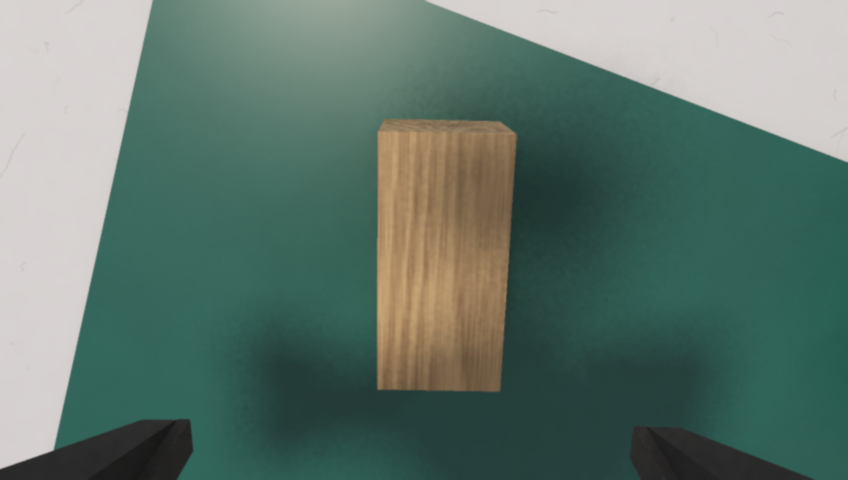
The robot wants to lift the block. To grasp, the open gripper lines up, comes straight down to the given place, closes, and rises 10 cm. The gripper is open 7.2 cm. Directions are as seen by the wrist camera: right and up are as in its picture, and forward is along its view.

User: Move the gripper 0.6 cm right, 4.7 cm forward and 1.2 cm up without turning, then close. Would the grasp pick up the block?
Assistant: Yes.

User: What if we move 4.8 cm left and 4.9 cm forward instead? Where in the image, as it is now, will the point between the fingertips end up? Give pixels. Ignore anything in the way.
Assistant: [218, 373]
